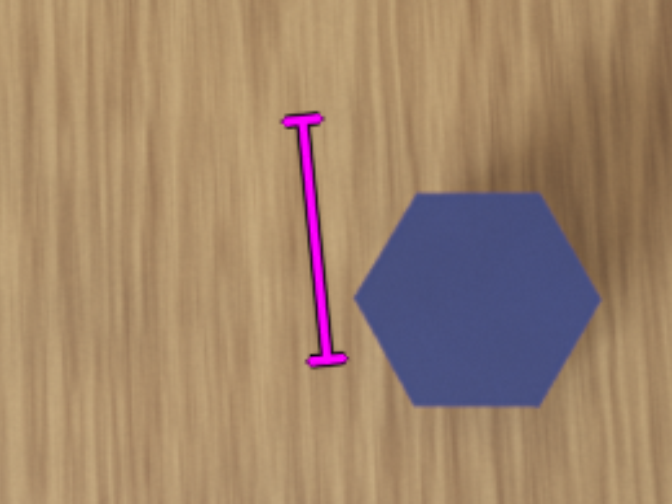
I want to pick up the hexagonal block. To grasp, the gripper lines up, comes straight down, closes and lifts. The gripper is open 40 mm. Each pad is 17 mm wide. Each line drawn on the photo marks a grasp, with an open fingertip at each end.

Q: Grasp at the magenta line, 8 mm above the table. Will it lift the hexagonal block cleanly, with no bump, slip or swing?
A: No
